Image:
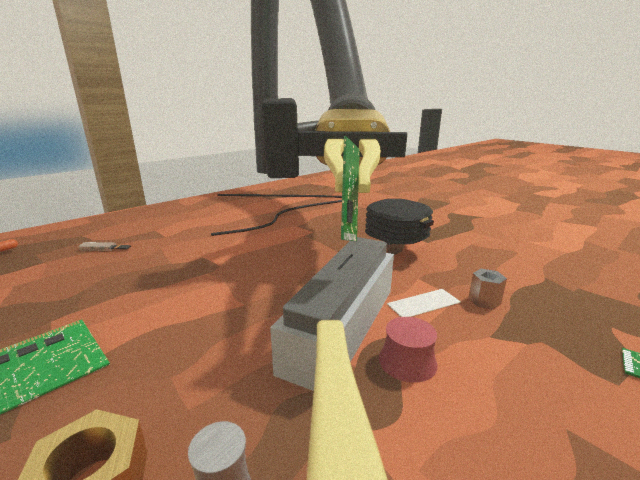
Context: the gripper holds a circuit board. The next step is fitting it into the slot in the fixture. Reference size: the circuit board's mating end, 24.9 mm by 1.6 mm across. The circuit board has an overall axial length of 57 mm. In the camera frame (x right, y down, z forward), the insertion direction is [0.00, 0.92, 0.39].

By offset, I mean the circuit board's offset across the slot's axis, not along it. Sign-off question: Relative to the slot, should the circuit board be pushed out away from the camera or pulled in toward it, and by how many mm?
Out away from the camera, 28.4 mm

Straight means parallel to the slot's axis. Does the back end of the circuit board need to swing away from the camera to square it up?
No

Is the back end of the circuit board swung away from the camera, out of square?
Yes

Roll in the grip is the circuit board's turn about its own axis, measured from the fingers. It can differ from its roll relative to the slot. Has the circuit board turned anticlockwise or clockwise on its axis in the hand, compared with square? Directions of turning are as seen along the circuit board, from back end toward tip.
Clockwise

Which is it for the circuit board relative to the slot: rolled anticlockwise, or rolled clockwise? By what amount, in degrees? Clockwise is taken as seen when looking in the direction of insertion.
Anticlockwise, 2 degrees

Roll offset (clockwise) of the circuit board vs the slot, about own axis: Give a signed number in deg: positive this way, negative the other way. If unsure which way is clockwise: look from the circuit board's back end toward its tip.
-2

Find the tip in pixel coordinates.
(349,240)

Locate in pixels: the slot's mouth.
(345,261)

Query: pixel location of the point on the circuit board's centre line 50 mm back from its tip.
(351,154)

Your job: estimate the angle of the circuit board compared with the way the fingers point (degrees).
60 degrees

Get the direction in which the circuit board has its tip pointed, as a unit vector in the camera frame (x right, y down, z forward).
[-0.03, 1.00, -0.03]

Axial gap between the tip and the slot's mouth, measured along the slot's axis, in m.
0.0274 m

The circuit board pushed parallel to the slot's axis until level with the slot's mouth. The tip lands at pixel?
(347,282)
